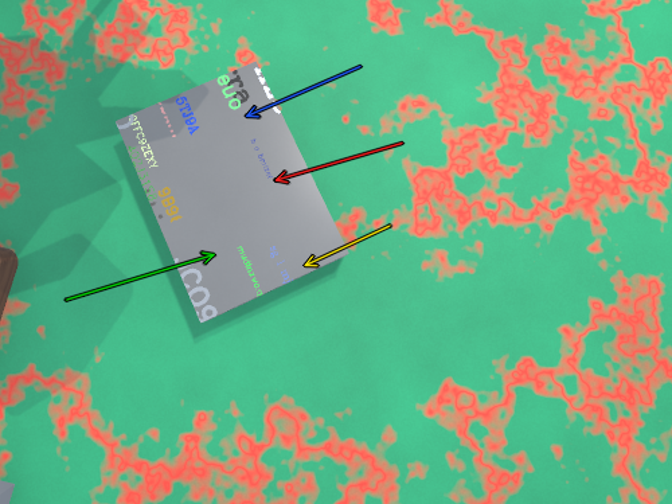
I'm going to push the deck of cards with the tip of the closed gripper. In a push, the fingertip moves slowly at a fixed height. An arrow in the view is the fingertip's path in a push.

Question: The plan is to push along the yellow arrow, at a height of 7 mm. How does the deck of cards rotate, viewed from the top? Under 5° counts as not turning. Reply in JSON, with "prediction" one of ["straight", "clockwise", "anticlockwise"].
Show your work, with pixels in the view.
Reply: The push goes from (390, 225) to (305, 265).
In the view, it goes mostly left.
The center of mass is at (232, 190).
The push's line passes below the center of mass.
Pushing left, below the center of mass, turns it clockwise.
Answer: {"prediction": "clockwise"}
